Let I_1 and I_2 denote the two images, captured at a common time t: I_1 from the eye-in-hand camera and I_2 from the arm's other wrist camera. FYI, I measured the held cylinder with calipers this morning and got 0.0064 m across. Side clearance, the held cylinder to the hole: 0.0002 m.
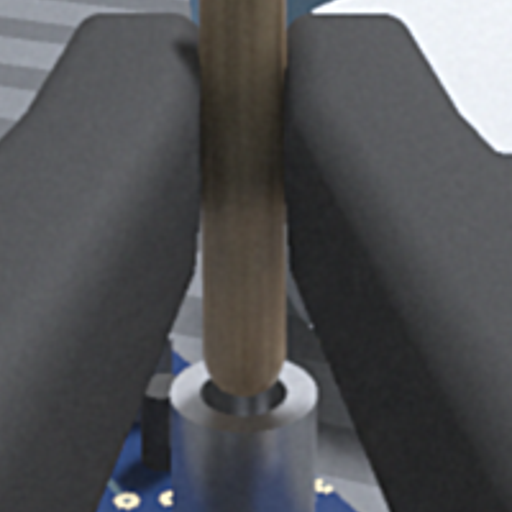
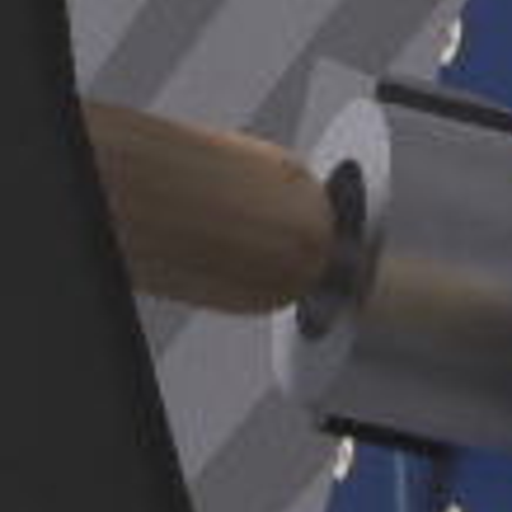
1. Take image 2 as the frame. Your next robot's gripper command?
It's lined up and straight, so push it straight in.
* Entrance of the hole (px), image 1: (243, 392)
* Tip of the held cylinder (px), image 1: (244, 389)
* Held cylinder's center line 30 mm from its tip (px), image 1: (242, 20)
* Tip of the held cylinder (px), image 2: (326, 247)
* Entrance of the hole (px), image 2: (330, 250)
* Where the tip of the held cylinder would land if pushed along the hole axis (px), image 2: (330, 248)
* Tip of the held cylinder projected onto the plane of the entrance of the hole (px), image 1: (244, 391)
